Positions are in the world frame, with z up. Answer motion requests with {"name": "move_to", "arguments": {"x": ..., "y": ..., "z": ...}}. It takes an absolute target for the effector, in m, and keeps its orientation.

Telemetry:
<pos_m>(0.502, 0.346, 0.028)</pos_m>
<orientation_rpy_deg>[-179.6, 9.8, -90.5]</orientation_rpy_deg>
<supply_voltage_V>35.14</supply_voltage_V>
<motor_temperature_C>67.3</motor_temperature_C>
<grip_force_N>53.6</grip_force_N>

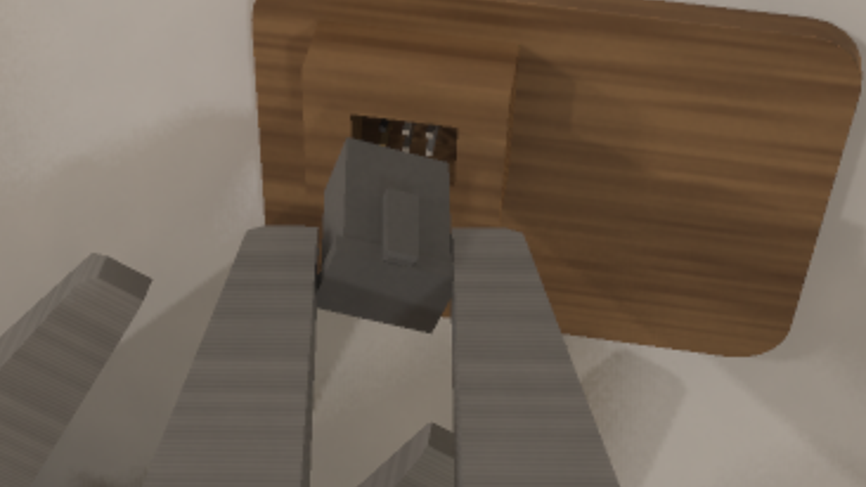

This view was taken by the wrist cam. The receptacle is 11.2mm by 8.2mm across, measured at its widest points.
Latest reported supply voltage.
35.14 V
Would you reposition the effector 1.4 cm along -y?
{"name": "move_to", "arguments": {"x": 0.502, "y": 0.332, "z": 0.028}}
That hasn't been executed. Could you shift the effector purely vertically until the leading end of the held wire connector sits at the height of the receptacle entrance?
{"name": "move_to", "arguments": {"x": 0.502, "y": 0.346, "z": 0.020}}
